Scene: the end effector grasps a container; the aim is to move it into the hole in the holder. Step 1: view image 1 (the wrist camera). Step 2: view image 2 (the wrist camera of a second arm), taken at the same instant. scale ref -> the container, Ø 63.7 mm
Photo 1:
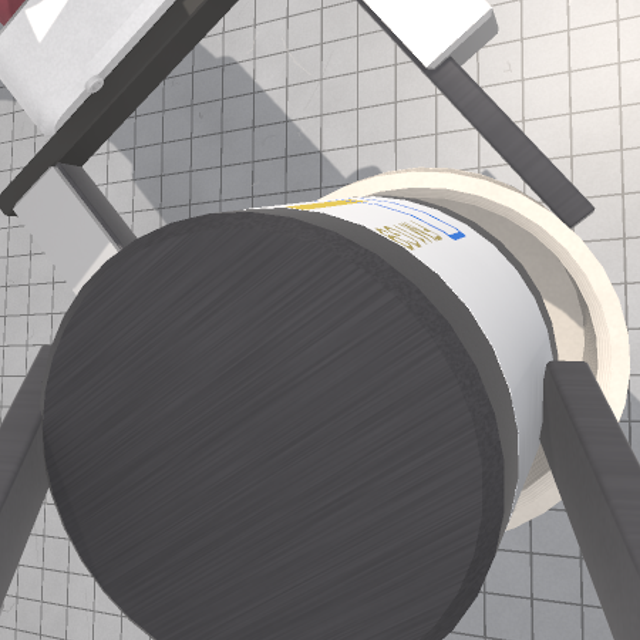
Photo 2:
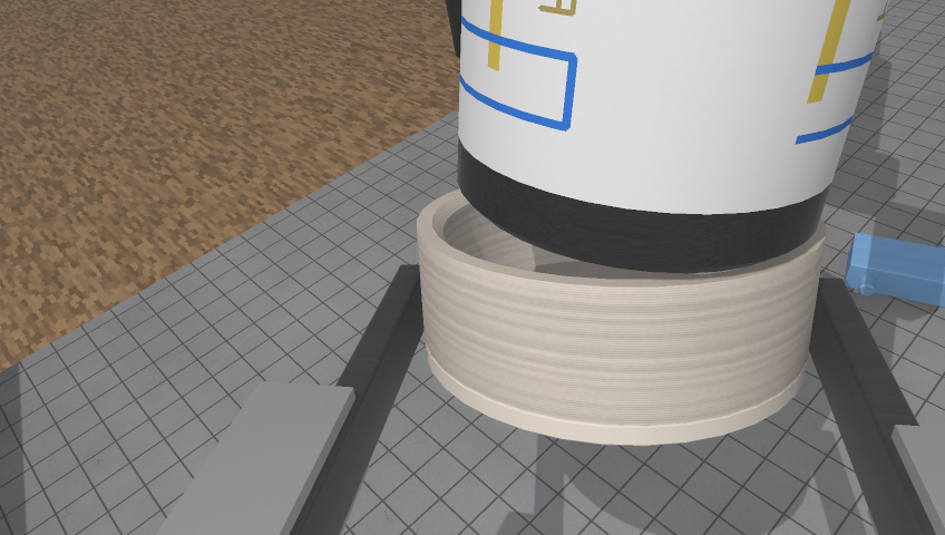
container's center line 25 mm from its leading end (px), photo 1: (339, 387)
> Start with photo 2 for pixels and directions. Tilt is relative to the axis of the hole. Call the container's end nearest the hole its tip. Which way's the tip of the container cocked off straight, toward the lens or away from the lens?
Away
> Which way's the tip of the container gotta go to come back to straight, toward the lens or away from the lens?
Toward
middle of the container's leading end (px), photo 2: (629, 191)
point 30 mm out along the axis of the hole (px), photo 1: (403, 406)
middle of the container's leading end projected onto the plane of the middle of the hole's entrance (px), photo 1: (380, 353)
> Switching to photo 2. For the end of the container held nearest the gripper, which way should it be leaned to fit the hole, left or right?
left
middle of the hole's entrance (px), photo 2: (610, 212)
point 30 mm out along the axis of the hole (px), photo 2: (615, 51)
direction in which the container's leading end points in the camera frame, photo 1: [0.51, -0.16, 0.85]
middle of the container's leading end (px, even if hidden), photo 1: (377, 359)
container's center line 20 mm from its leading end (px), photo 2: (647, 82)
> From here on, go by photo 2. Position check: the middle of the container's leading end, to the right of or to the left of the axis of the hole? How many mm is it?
3.4 mm right
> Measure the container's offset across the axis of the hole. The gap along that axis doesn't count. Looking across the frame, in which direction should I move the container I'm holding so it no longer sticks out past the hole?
To the left.
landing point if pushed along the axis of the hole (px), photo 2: (628, 221)
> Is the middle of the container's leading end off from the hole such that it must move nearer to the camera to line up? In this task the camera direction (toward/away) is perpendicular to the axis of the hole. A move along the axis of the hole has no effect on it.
no
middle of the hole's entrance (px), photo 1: (412, 364)
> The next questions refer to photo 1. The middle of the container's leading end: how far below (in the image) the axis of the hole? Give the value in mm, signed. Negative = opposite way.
-1.8
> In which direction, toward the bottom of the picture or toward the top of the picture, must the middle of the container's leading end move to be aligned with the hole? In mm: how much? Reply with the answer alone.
1.8 mm down
